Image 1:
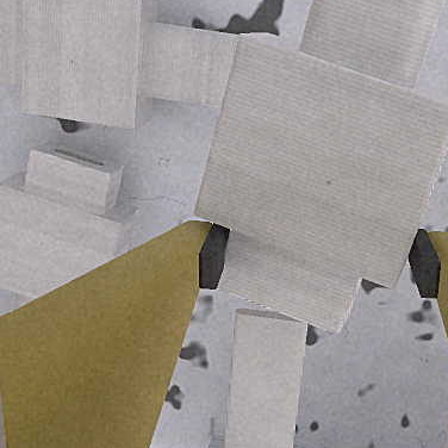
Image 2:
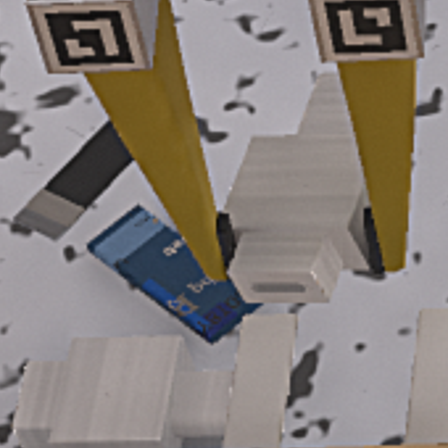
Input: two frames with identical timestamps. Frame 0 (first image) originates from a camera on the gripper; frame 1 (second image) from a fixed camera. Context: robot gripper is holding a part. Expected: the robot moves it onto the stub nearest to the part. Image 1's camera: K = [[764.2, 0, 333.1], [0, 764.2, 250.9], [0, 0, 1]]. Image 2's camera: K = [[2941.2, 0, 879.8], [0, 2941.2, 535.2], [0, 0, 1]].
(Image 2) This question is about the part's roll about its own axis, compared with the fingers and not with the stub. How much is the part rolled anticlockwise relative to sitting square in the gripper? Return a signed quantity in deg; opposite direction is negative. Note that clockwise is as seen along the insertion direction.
-13
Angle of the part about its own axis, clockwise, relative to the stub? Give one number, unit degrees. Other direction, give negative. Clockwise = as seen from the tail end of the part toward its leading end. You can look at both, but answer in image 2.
+9
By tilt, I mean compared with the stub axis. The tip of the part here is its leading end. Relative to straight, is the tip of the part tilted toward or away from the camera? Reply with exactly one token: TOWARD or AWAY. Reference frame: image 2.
AWAY
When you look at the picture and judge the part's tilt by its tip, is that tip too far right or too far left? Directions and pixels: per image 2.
The tip is too far left.
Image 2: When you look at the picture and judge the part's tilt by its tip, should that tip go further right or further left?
The tip should go further right.
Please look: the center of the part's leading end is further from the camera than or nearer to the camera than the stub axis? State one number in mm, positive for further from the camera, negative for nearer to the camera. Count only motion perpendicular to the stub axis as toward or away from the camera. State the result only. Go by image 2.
-4.1
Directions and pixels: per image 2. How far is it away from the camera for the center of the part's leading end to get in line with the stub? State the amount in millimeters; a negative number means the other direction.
+4.1
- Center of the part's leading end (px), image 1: [284, 300]
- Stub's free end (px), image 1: [271, 315]
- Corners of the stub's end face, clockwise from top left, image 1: [237, 307], [308, 316], [307, 323], [234, 313]
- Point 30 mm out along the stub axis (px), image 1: [293, 106]
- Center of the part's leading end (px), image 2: [278, 288]
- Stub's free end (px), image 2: [270, 318]
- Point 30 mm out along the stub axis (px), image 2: [288, 196]
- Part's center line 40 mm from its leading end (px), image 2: [337, 127]
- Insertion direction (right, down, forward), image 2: [0.00, 0.82, -0.57]
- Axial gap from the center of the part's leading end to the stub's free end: 4.1 mm
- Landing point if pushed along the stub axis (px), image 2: [275, 305]
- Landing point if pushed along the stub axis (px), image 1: [281, 327]
